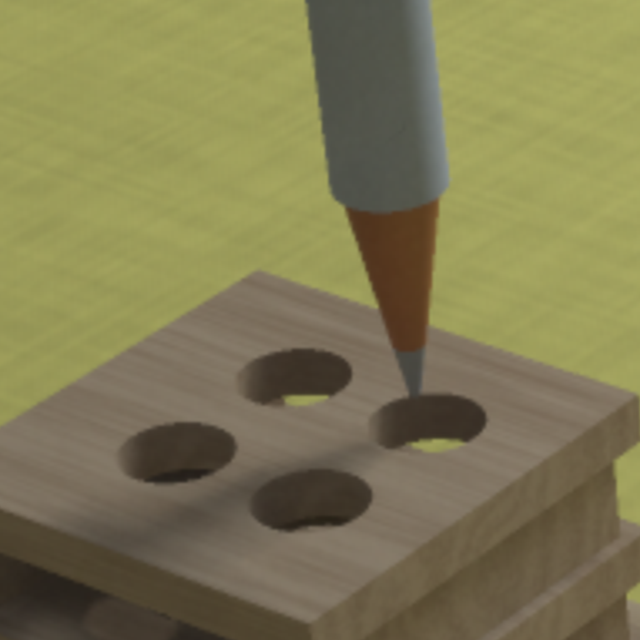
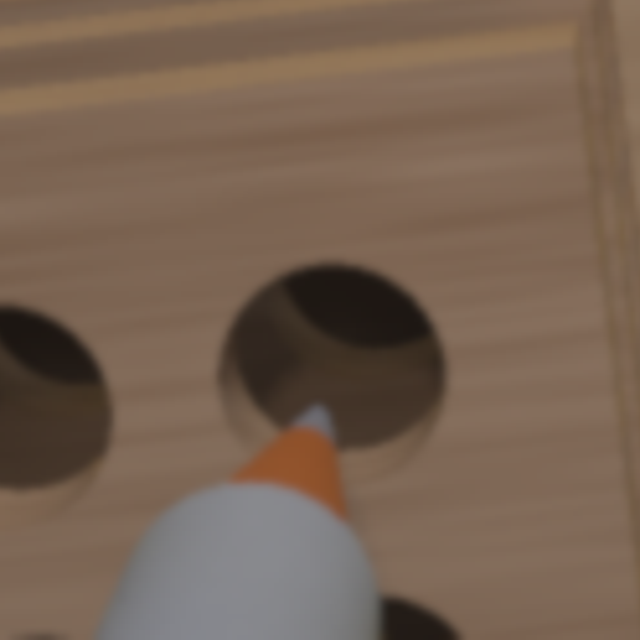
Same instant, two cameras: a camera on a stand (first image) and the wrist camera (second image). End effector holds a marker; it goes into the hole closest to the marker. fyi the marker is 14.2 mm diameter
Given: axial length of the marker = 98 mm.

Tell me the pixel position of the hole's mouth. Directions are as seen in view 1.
[426, 423]
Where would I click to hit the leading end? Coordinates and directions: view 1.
[415, 394]
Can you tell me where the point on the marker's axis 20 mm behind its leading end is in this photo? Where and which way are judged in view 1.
[397, 247]
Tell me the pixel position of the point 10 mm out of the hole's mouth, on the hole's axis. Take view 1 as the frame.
[418, 351]
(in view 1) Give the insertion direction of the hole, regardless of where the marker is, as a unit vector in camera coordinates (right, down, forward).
[0.03, 0.79, 0.61]
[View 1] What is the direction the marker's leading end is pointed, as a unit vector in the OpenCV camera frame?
[0.03, 0.79, 0.61]
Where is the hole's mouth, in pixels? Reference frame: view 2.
[332, 377]
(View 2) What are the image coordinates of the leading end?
[318, 417]
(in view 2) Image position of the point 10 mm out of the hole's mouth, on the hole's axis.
[311, 435]
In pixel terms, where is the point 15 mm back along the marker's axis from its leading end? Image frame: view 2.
[284, 513]
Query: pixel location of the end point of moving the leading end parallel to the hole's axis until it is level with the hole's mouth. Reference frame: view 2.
[326, 393]
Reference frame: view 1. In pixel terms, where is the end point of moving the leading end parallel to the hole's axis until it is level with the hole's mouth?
[418, 425]
